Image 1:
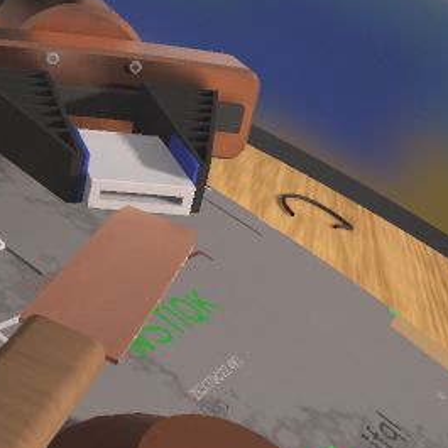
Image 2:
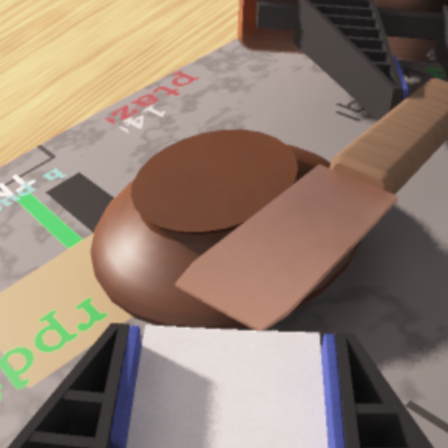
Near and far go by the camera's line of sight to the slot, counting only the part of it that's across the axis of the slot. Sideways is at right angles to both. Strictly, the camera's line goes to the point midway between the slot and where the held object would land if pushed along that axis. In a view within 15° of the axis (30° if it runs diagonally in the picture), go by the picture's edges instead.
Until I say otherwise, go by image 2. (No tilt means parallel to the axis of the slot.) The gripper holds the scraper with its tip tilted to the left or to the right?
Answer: The tip is tilted to the left.
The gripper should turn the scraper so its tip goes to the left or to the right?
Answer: So the tip goes to the right.
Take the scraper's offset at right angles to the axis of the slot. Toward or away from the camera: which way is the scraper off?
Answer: Away from the camera
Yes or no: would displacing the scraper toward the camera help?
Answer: Yes
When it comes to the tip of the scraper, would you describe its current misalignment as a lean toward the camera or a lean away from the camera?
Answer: Toward
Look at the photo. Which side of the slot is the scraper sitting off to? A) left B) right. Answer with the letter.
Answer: A
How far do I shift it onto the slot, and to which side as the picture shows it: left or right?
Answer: 3.6 mm to the right
